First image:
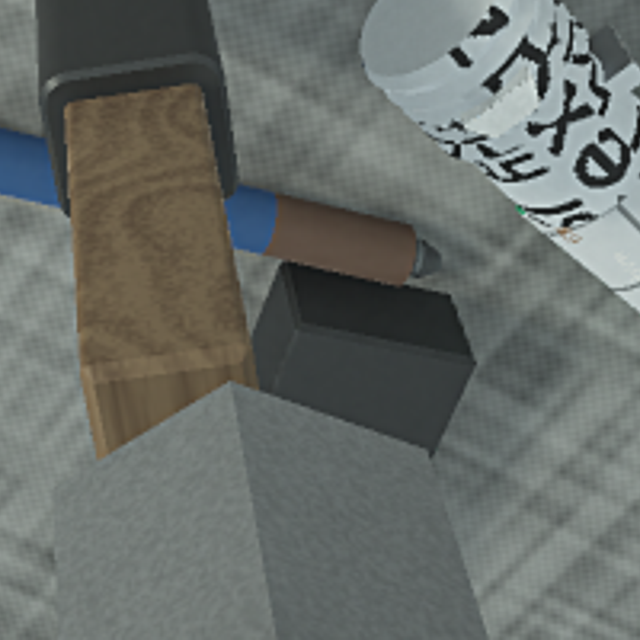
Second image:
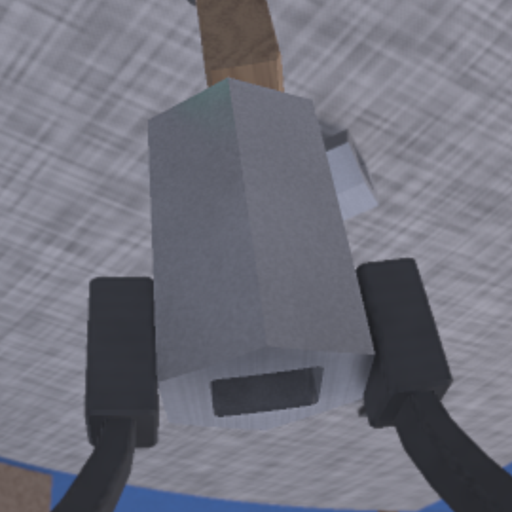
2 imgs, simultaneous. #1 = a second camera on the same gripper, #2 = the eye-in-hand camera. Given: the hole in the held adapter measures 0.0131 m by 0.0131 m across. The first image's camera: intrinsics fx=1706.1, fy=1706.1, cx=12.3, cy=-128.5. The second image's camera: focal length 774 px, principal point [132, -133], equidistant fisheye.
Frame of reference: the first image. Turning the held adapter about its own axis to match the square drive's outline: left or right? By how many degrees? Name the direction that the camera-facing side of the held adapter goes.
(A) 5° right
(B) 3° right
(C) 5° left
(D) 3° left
D
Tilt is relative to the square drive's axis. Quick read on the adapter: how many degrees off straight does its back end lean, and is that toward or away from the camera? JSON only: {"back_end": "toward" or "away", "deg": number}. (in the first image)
{"back_end": "toward", "deg": 4}
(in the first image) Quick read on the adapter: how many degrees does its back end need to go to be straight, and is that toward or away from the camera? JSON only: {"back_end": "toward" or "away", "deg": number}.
{"back_end": "away", "deg": 4}
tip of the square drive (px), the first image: [177, 429]
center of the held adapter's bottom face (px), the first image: [247, 549]
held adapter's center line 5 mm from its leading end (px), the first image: [256, 606]
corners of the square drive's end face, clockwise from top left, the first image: [93, 383], [241, 363], [258, 474], [115, 493]
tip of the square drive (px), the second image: [246, 89]
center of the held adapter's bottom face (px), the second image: [232, 140]
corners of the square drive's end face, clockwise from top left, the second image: [210, 70], [276, 60], [280, 107], [217, 117]
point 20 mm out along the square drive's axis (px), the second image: [262, 178]
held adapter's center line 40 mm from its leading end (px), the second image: [264, 376]
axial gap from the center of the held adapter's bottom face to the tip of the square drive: 11.5 mm
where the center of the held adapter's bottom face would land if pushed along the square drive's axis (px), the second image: [224, 91]
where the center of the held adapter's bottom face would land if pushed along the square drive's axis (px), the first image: [226, 427]
